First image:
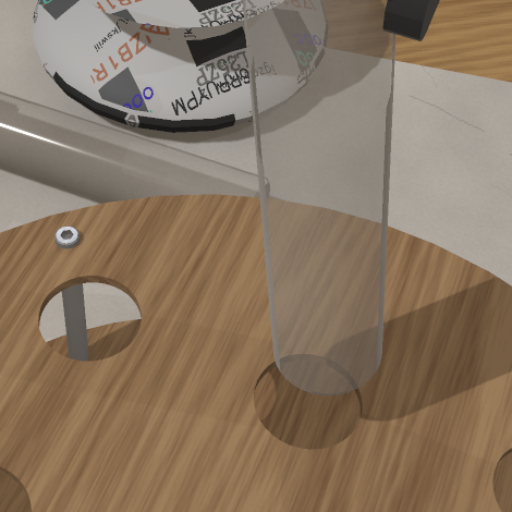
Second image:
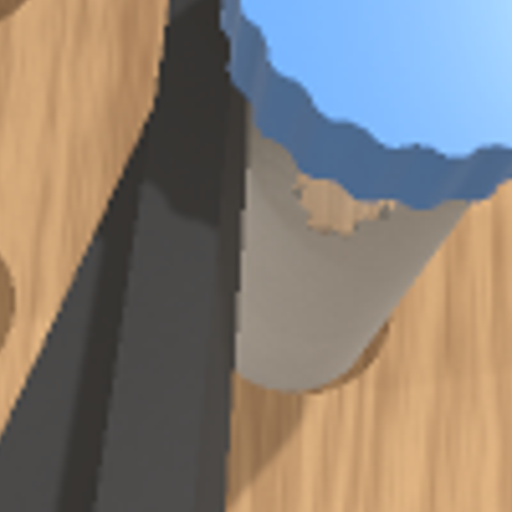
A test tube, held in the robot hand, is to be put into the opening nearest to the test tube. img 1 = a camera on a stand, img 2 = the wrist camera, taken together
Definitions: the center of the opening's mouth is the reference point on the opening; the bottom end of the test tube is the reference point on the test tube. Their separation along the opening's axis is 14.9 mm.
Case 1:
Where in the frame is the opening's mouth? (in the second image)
(307, 308)
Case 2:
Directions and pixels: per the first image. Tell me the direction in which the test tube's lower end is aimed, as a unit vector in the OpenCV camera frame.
[0.12, 0.66, 0.74]
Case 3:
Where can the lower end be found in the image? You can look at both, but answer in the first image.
(327, 352)
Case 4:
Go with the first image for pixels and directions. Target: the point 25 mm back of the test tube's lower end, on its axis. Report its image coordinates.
(325, 268)
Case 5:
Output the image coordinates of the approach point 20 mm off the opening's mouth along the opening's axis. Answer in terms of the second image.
(299, 278)
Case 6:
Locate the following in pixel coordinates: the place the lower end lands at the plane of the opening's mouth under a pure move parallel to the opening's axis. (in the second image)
(297, 327)
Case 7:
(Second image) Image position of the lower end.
(290, 306)
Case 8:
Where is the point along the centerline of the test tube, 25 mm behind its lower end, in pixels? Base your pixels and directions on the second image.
(310, 260)
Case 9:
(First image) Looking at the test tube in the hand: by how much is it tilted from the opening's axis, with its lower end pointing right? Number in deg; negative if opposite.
+8
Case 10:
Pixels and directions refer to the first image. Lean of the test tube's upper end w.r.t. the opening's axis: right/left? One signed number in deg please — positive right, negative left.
-8
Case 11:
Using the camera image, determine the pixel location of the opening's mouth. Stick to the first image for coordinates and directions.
(307, 400)
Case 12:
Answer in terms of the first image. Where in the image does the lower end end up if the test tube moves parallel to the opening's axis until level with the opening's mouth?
(318, 392)
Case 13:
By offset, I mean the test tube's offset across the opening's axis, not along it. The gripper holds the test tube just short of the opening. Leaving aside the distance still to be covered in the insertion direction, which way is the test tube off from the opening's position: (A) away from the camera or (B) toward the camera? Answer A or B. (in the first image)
A
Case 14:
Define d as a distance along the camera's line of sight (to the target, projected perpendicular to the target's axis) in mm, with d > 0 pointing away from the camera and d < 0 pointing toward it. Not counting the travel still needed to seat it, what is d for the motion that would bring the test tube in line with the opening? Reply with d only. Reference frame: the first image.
-2
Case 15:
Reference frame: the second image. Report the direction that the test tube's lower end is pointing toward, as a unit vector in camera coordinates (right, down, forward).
[-0.15, 0.36, 0.92]
